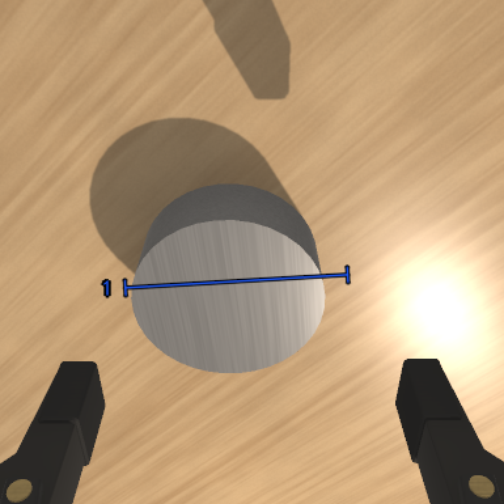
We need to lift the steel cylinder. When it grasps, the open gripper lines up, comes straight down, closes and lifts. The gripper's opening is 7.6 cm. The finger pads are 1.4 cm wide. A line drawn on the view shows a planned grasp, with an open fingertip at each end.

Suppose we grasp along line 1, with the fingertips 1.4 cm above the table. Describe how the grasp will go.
It's held firmly, and lifts cleanly.
